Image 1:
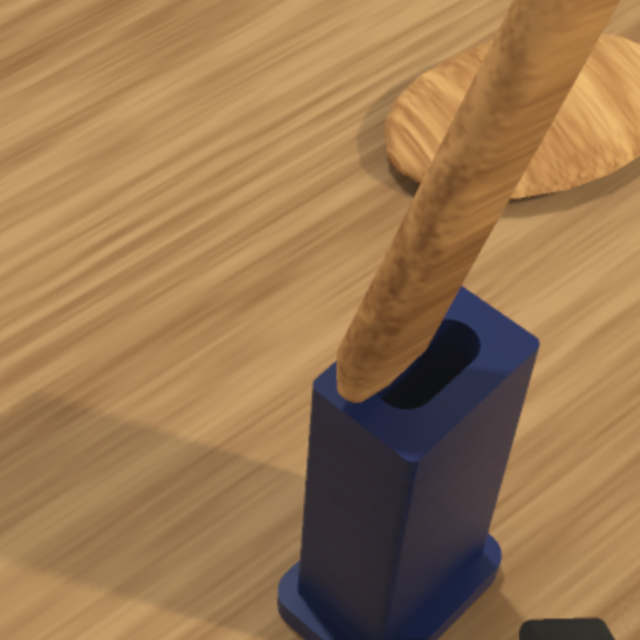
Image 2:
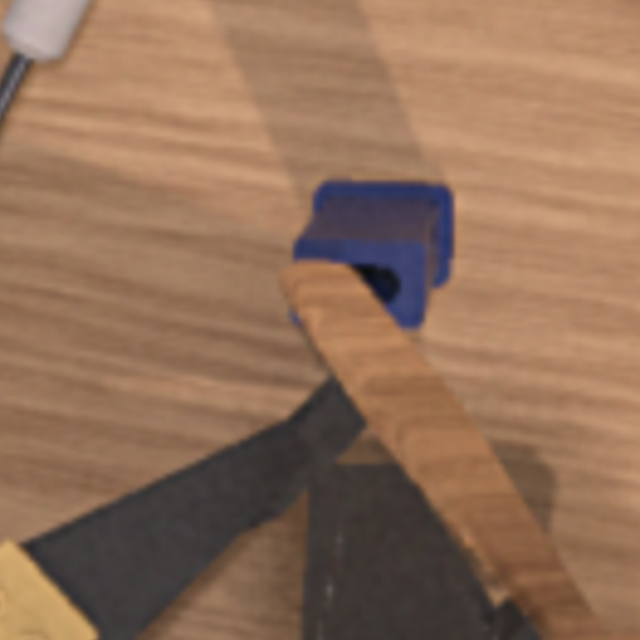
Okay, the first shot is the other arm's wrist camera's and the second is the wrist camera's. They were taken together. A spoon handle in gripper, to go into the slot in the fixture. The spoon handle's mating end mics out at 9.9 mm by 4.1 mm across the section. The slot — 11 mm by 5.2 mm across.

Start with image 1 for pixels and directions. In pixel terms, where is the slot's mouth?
(427, 363)

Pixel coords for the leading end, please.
(364, 383)

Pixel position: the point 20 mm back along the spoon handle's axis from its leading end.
(465, 192)

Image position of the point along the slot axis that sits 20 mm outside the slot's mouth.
(456, 199)

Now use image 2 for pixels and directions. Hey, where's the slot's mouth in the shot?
(358, 284)

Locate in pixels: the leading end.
(309, 271)

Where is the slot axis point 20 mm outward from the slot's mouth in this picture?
(341, 318)

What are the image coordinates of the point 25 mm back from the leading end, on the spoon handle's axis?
(357, 335)

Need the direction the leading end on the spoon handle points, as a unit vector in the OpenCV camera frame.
[0.00, -0.23, 0.97]

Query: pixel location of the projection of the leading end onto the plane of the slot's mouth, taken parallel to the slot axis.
(311, 268)

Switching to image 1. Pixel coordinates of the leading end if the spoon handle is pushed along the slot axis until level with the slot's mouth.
(363, 395)

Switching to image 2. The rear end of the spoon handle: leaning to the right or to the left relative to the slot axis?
Right

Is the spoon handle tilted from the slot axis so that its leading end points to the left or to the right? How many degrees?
20° left

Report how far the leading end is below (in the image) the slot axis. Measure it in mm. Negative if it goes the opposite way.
-1.6

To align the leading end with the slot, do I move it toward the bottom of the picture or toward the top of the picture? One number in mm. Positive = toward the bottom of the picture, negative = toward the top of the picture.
1.6

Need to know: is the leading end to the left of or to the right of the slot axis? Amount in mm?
6.2 mm left

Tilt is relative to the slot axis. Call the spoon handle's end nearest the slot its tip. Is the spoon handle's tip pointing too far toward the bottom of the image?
No
